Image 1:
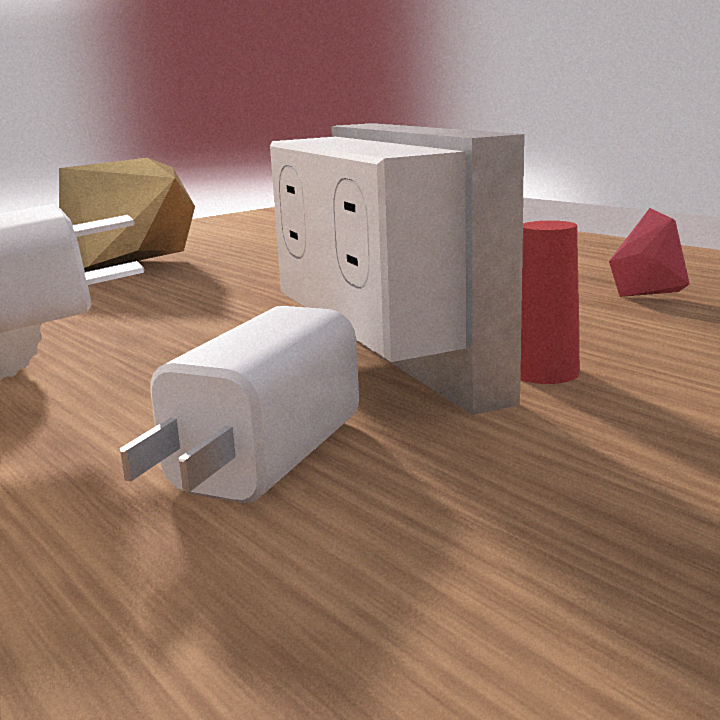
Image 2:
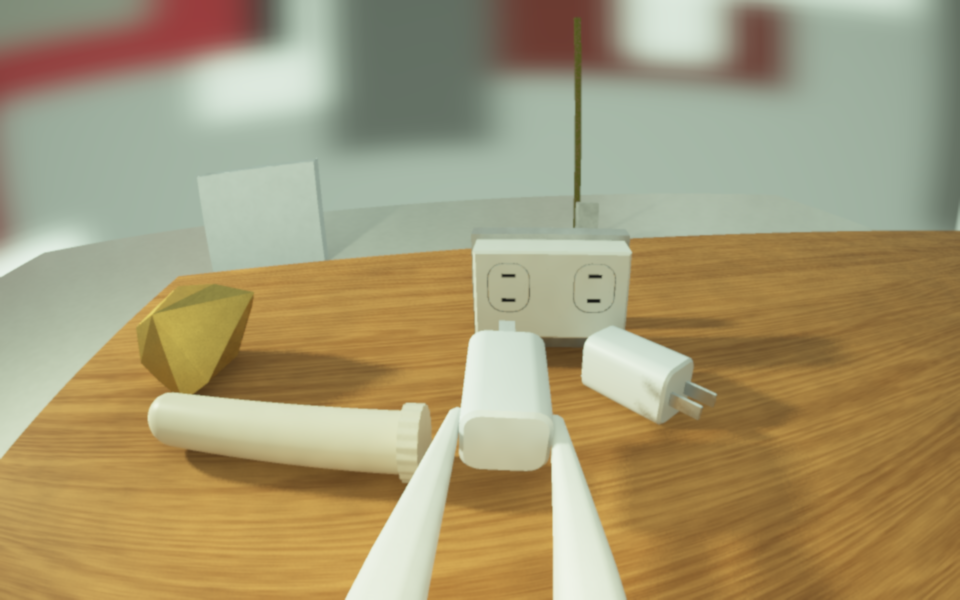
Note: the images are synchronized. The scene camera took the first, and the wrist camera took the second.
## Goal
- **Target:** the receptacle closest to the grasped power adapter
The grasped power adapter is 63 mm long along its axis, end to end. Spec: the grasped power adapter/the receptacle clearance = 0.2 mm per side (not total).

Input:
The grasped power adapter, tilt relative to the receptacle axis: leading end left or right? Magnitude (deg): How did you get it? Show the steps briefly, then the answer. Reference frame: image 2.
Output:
Leading end at (506,335)
50 mm back along its center line: (505,417)
If it were straight, that would be at (498,406)
The difference has a component of 8.4 px right
At about 3.15 px/mm, that's 8.4 / 3.15 = 2.7 mm
Its rear end leans asin(2.7 / 50) = 3° that way, so its leading end points left
Answer: 3° left
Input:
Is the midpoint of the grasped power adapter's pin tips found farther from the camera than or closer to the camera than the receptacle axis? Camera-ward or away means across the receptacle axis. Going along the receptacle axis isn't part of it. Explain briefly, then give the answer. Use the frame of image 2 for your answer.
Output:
Image 2: leading end at (506,335), receptacle at (508,288)
Image 1: leading end at (136,243), receptacle at (292,212)
Let g be the gap along the axis, d the offset away from image 2's camera, and s the offset to the right in image 2
s ≈ 1.2 mm
In image 2 it looks 19.2 mm out along the axis: 0.37 g + 0.93 d - 0.01 s = 19.2
In image 1 it looks 41.2 mm out along the axis: 0.95 g + 0.08 d - 0.31 s = 41.2
Solving: g = 43.5 mm, d = 3.4 mm
Answer: Farther
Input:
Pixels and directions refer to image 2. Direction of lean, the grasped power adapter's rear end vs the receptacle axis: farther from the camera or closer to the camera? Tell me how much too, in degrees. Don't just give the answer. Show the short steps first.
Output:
If it were straight, the grasped power adapter would be seen about 27° from end-on
It's seen about 32° from end-on
Its rear end leans 32 - 27 = 5° farther from the camera, so its leading end points closer to the camera
Answer: 5° farther
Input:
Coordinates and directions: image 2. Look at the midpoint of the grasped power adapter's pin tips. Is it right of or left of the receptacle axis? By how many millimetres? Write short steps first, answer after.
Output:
Leading end at (506,335), receptacle at (508,288)
Gap along the axis ≈ 43.6 mm
Pushed straight in, it lands at (510,295)
Its miss has a component of 2.5 px right
Scale that way ≈ 2.06 px/mm
Offset = 2.5 / 2.06 = 1.2 mm
Answer: 1.2 mm right
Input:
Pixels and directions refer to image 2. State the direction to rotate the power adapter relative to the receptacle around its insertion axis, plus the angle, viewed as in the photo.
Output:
counterclockwise, 4°
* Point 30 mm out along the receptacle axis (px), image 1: (186,223)
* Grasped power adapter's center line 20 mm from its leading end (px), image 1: (58,259)
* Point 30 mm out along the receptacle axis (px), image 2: (505,313)
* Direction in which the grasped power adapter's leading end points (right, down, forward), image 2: [0.04, -0.46, 0.89]
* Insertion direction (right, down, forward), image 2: [0.08, -0.38, 0.92]
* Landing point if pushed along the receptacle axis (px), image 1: (294,225)
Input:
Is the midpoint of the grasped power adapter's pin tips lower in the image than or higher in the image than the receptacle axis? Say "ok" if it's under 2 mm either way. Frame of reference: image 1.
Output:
Lower
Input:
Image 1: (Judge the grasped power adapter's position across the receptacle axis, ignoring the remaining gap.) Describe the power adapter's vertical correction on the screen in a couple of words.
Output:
Move it up
